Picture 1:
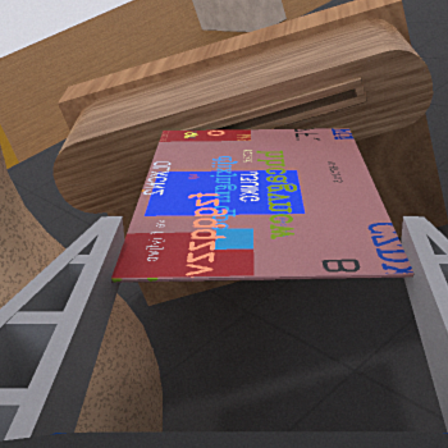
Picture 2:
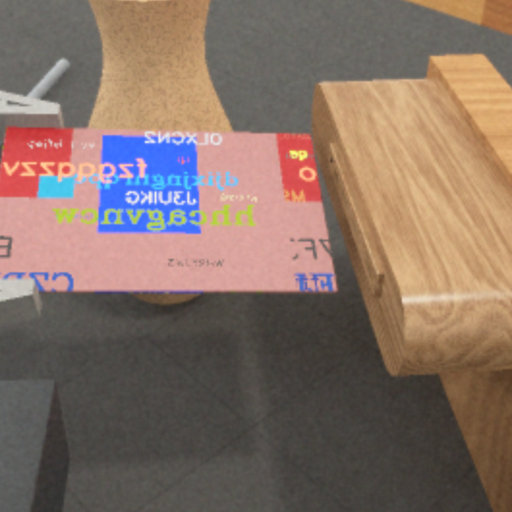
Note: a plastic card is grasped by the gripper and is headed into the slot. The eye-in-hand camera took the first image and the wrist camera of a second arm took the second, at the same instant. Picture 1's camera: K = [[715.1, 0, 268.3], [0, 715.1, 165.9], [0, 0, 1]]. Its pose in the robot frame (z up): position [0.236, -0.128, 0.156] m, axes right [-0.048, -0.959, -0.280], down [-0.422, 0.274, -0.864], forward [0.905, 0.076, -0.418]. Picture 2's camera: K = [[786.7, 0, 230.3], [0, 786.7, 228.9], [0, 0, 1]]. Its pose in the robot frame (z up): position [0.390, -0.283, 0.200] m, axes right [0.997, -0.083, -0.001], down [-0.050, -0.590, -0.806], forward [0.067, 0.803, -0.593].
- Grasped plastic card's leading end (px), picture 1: (256, 130)
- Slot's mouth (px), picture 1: (265, 118)
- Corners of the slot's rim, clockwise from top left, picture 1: (175, 140), (355, 88), (357, 96), (178, 148)
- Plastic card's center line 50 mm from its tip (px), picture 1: (259, 198)
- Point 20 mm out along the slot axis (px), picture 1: (269, 145)
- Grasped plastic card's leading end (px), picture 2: (322, 207)
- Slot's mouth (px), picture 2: (349, 212)
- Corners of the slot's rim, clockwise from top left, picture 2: (330, 154), (373, 275), (372, 283), (329, 162)
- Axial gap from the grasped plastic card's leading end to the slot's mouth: 6.5 mm
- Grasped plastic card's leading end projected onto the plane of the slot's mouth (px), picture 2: (346, 206)
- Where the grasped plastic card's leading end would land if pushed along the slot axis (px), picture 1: (255, 122)
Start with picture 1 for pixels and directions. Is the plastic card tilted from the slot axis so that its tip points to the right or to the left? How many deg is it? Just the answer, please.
Right, 0.6°
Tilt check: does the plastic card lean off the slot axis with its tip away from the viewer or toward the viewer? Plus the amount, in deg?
Away, 4.5°
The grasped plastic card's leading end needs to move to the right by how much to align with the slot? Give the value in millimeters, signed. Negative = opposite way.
3.1
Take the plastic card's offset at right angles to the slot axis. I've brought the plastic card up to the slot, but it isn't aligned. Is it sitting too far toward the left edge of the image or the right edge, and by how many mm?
The left edge, 3.1 mm
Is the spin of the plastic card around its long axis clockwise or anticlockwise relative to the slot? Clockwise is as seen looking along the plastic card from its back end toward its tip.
Clockwise
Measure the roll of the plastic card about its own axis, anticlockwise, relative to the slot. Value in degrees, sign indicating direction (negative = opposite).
-16.3
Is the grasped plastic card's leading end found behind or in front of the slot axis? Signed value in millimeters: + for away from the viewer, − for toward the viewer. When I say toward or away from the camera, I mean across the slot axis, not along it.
0.9
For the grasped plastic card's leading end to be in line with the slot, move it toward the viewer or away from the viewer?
Toward
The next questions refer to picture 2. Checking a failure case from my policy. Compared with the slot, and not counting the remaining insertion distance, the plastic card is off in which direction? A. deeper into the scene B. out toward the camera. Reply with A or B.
A
